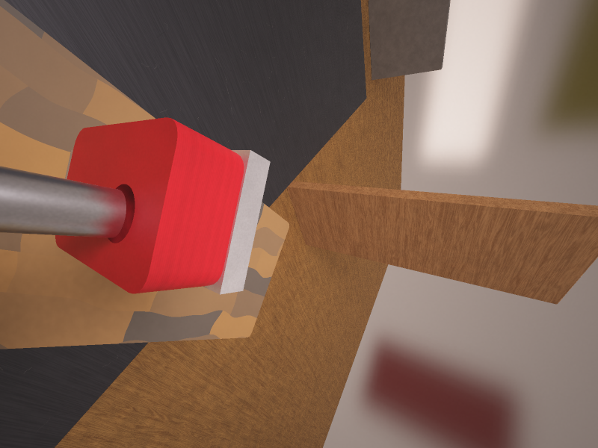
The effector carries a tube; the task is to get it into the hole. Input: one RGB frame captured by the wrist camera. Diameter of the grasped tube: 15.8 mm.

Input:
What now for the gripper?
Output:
It's lined up and straight, so slide it straight in.

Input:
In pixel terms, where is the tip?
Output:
(114, 213)

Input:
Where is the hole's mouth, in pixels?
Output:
(118, 213)

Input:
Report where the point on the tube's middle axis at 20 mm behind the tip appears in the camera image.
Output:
(21, 202)

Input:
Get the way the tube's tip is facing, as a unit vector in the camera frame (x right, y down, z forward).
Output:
[0.52, 0.09, 0.85]

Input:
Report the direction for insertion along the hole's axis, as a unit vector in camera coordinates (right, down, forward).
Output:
[0.50, 0.11, 0.86]

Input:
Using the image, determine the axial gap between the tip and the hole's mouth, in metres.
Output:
0.002 m

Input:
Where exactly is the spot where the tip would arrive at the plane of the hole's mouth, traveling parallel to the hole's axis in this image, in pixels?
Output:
(119, 214)

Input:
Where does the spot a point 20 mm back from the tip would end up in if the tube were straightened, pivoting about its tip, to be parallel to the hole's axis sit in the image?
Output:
(22, 200)
